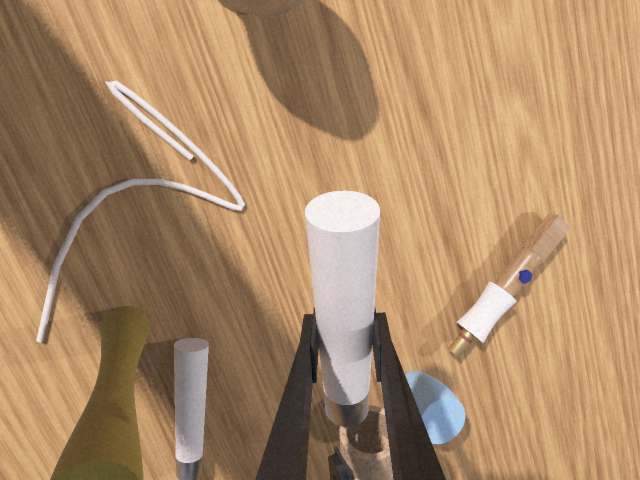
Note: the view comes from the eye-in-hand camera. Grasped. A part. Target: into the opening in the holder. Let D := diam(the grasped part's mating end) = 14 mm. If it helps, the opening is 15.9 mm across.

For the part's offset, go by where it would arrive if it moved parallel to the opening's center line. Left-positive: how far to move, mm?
-7.6 mm
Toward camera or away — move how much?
1.0 mm toward the camera.
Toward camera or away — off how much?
1.0 mm away from the camera.
